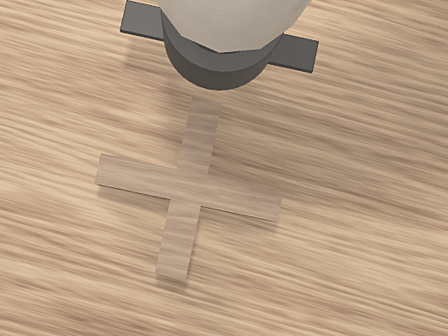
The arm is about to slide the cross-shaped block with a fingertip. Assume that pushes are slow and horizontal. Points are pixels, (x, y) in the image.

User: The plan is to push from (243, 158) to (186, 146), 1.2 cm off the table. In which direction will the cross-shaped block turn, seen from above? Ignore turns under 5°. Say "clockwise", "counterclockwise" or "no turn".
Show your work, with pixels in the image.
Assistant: In the image, it goes mostly left.
The center of mass is at (188, 188).
The push's line passes above the center of mass.
Pushing left, above the center of mass, turns it counterclockwise.
Answer: counterclockwise
